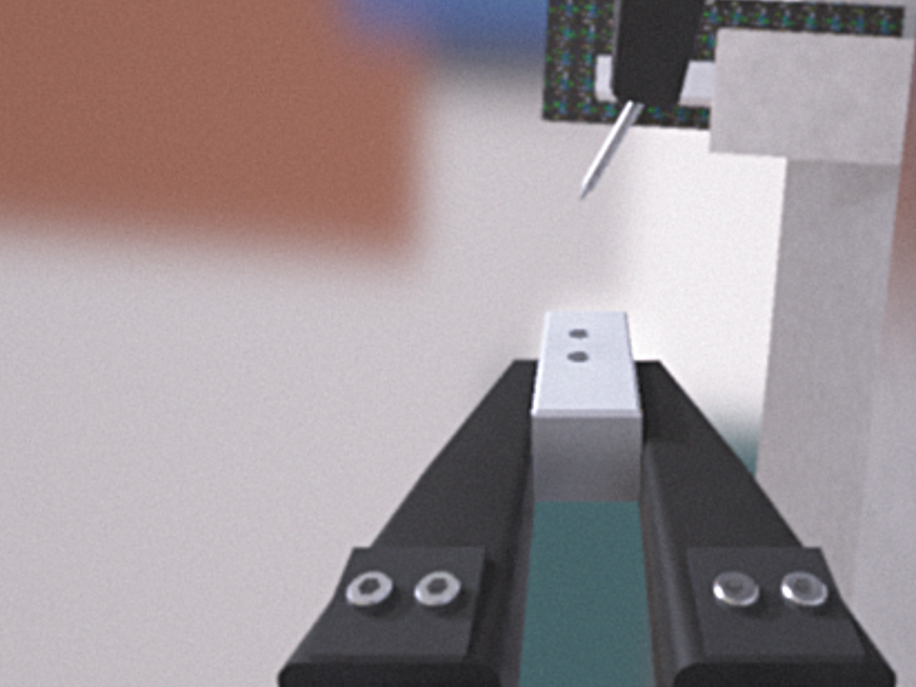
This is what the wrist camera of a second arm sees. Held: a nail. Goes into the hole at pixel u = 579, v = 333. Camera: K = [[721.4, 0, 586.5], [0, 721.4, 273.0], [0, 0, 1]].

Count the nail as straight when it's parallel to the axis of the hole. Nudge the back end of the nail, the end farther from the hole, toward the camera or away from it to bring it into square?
Toward the camera

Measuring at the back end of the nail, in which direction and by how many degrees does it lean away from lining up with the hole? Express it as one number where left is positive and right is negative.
-30°

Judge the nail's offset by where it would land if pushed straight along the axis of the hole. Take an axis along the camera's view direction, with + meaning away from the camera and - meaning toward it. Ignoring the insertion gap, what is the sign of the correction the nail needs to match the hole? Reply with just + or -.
-
